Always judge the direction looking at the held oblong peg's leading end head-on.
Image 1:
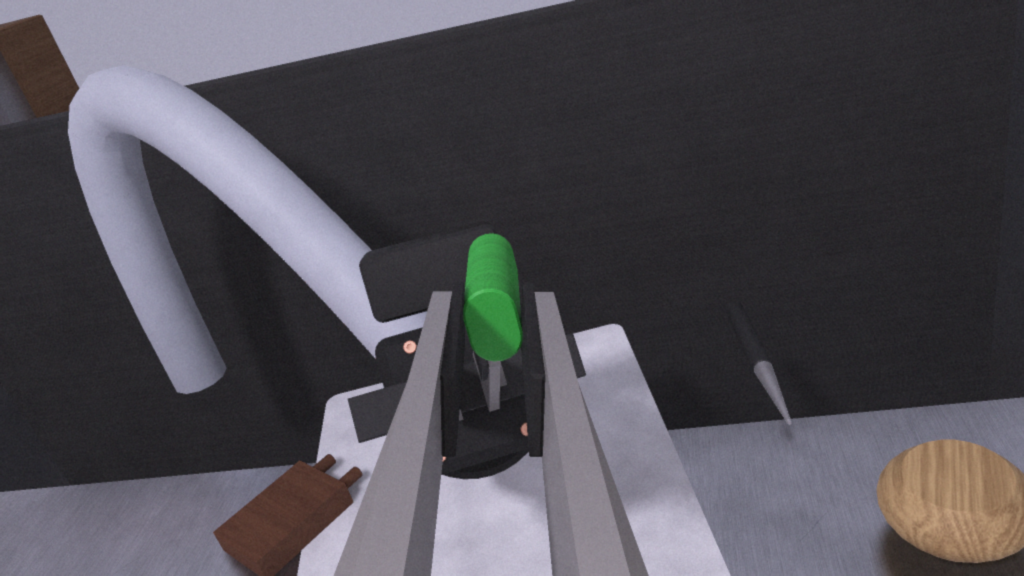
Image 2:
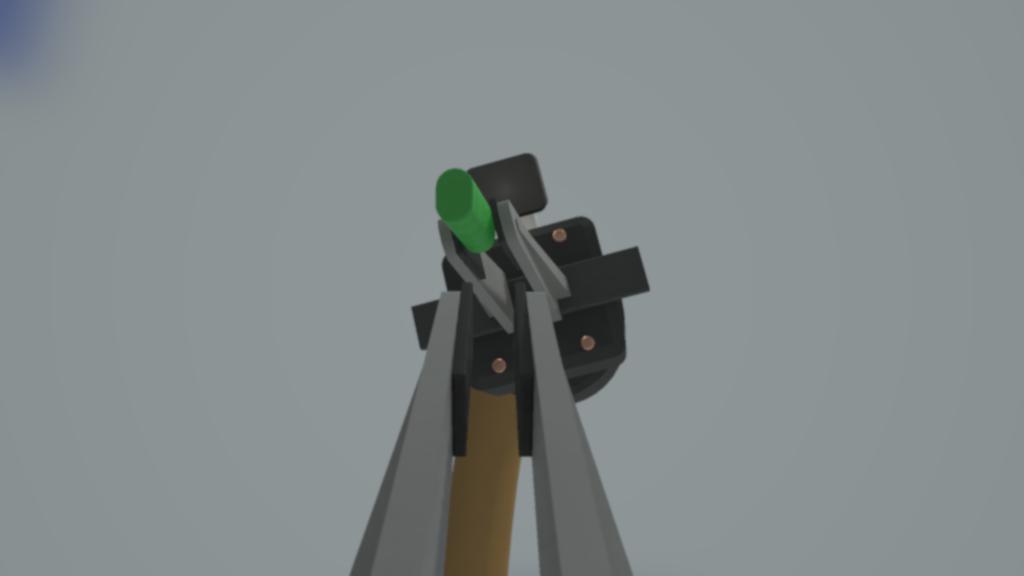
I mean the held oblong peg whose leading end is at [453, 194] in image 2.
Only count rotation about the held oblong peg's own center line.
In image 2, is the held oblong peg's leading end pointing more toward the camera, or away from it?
Toward
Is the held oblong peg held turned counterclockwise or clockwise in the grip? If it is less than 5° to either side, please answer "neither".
Clockwise
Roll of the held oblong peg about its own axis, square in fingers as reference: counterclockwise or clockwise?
Clockwise
